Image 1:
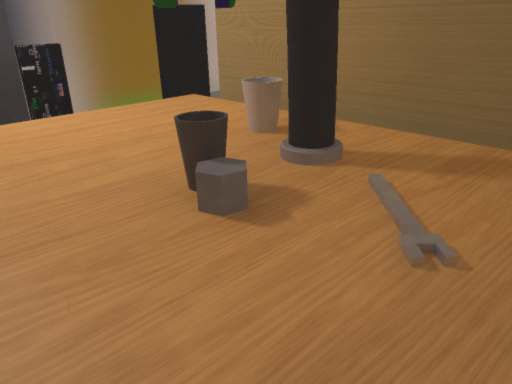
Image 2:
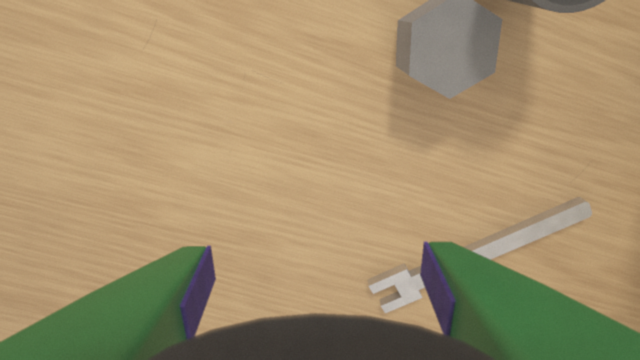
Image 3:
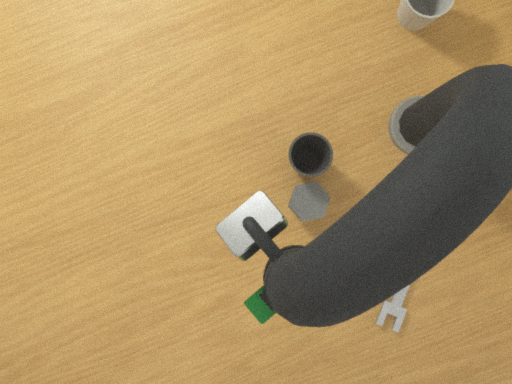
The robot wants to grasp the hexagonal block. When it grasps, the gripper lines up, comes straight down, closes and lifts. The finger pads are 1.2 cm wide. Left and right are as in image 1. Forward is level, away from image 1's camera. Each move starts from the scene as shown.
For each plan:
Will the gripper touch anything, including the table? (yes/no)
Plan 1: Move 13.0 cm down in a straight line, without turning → no
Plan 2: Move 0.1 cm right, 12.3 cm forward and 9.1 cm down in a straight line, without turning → no
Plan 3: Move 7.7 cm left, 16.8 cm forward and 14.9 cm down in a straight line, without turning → yes
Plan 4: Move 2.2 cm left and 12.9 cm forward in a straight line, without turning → no
